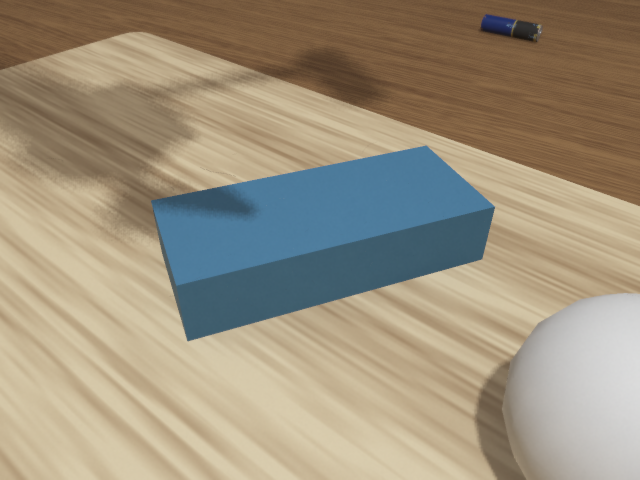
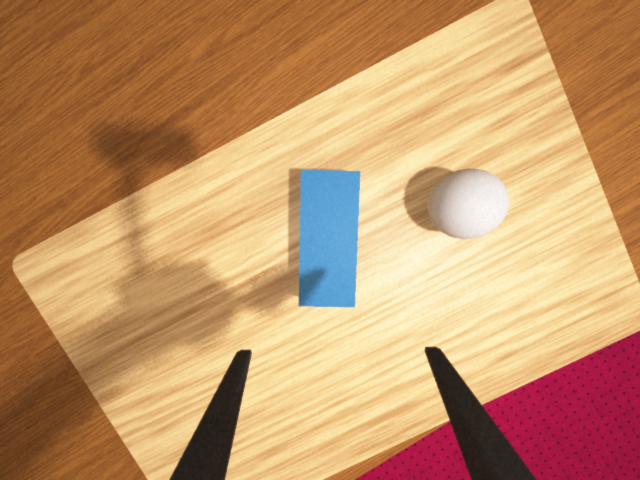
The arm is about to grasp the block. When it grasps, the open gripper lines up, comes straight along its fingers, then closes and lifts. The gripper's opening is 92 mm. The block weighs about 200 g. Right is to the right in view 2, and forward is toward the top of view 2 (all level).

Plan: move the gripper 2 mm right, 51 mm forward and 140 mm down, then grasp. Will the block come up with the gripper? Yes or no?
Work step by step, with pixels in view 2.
Open fingertips: [286, 235] and [373, 234]
Their height above the table: 6 mm
Way in: clear.
The fingers overlap it by 27 mm from their tips.
Width at the pads: 56 mm
Once gripped, the pads press on it head-on.
Weight: about 200 g
Center of mass: [328, 239]
The pads can hold that.
Answer: Yes

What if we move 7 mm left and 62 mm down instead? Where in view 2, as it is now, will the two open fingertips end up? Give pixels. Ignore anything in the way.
[263, 308] and [381, 306]

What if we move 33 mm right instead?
[314, 351] and [487, 348]
